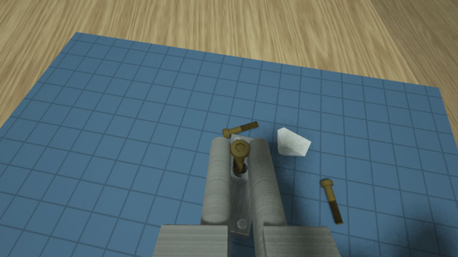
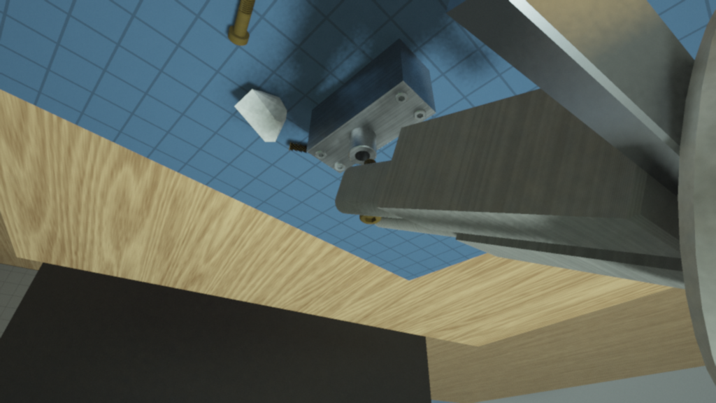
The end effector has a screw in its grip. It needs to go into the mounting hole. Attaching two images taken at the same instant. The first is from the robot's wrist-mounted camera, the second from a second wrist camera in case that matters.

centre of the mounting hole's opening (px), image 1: (241, 168)
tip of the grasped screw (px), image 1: (237, 169)
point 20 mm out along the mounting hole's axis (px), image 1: (243, 155)
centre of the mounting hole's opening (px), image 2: (362, 155)
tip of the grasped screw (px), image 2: (370, 162)
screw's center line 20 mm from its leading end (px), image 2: (370, 196)
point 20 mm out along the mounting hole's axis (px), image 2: (362, 188)
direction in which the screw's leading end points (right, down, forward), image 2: [0.01, -0.81, 0.59]
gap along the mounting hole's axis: 0.0048 m
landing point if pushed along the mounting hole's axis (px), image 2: (370, 155)
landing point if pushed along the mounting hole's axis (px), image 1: (237, 172)
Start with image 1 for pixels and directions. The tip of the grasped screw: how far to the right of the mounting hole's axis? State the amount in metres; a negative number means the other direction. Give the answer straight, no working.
-0.0023
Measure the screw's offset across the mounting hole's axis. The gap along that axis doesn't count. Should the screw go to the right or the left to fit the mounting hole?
It should go to the right.
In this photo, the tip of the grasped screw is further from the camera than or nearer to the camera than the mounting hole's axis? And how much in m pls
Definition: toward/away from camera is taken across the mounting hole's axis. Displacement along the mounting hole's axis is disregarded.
0.0029 m nearer
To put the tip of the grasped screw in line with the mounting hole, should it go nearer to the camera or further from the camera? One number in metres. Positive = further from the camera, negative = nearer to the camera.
0.0029
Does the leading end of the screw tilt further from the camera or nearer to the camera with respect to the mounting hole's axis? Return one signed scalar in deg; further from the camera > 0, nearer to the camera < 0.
0.1
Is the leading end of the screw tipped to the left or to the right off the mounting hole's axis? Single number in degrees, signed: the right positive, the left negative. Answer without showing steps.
-0.1
